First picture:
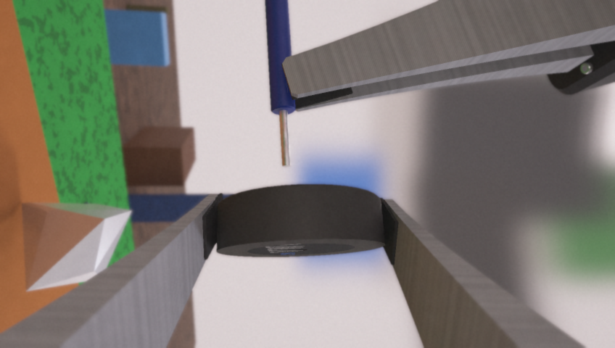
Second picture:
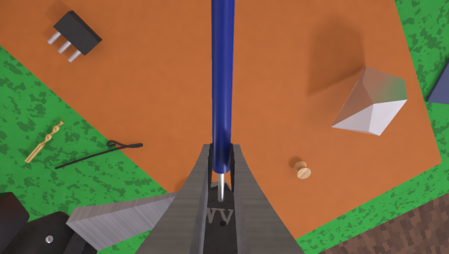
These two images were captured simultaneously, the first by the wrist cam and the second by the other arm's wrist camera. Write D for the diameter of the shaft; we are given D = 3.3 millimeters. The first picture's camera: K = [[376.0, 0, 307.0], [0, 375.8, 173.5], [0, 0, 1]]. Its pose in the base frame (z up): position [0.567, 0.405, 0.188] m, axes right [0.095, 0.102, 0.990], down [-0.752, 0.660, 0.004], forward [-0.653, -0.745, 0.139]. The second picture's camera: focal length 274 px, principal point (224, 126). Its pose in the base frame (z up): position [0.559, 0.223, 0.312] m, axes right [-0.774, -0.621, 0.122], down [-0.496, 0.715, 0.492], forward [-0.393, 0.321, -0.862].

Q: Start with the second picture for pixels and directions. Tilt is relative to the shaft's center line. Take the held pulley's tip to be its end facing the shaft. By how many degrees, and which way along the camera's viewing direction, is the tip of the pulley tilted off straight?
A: 2° toward the camera
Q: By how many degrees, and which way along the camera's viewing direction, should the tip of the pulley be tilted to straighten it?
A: 2° away from the camera
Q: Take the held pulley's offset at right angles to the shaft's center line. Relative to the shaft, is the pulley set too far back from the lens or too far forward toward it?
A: Too far forward toward the lens, 3.8 mm.
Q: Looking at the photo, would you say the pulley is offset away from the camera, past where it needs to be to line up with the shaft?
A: No
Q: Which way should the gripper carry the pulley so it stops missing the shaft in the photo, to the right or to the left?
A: It should carry it to the left.
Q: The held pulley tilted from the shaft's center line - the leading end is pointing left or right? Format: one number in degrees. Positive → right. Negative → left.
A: 6
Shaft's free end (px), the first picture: (286, 166)
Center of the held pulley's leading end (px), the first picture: (299, 204)
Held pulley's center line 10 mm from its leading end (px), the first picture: (300, 232)
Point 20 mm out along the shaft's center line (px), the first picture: (290, 222)
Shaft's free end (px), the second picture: (220, 199)
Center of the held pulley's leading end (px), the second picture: (223, 223)
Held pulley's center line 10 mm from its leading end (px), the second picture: (220, 235)
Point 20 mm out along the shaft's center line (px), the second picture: (220, 225)
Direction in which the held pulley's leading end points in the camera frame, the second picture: [0.12, -0.87, -0.48]
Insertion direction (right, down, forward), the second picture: [0.01, -0.89, -0.45]
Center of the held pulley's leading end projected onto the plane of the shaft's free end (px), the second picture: (223, 204)
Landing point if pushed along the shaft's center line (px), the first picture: (297, 166)
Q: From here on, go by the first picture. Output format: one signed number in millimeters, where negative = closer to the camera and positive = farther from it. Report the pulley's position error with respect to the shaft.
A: 1.3
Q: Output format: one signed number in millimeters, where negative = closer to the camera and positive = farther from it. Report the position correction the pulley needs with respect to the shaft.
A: -1.3
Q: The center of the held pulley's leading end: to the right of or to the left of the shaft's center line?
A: Right
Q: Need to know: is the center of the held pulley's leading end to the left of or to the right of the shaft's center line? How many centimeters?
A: 0.38 cm right
